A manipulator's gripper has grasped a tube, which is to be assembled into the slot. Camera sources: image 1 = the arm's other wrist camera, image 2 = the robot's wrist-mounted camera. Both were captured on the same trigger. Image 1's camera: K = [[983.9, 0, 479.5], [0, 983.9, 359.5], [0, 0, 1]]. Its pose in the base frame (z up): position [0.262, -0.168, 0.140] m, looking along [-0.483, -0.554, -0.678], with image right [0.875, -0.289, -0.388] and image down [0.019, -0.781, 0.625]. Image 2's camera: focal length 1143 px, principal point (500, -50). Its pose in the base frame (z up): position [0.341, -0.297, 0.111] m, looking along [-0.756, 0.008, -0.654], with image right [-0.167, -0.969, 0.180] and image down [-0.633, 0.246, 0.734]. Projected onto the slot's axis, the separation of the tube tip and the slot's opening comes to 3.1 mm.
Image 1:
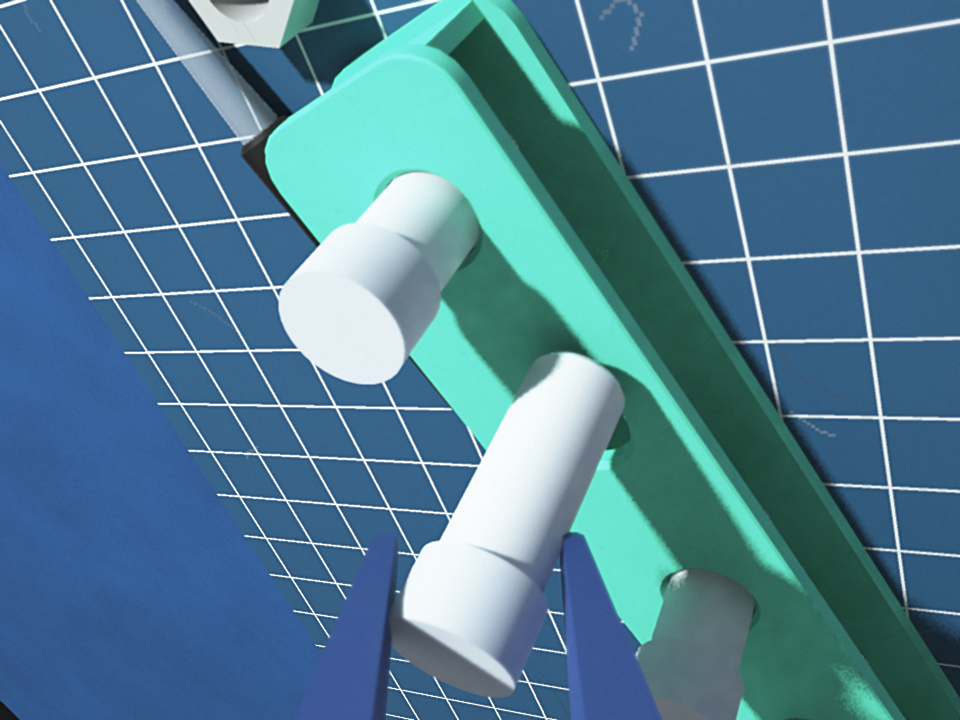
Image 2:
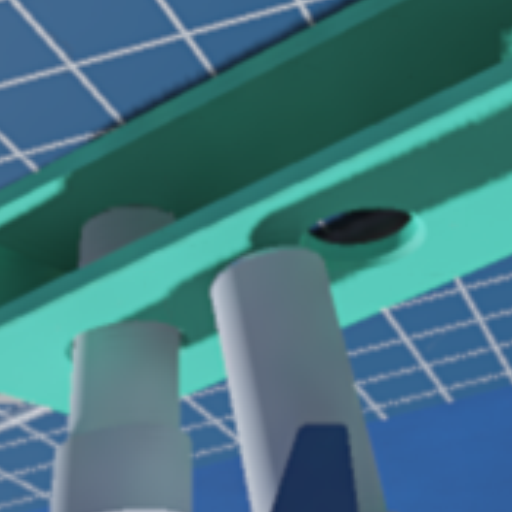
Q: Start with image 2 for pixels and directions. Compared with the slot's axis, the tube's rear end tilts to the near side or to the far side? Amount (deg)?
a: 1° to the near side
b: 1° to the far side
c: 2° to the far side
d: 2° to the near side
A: c
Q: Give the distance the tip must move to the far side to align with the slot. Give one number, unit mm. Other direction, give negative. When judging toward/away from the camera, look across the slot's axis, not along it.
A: 0.5
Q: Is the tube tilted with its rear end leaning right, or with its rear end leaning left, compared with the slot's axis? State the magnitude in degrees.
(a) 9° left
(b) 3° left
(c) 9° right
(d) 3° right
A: c
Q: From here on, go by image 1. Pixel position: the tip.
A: (578, 383)
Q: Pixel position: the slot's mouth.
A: (581, 430)
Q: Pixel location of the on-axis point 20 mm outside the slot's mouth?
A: (537, 523)
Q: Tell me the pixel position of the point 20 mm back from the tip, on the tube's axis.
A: (527, 491)
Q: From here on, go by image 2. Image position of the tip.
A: (267, 271)
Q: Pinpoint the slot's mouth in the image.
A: (362, 240)
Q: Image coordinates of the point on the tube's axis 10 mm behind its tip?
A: (283, 342)
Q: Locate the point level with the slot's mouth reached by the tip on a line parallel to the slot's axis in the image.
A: (266, 250)
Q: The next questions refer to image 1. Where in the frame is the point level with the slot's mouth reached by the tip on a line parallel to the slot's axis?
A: (585, 370)
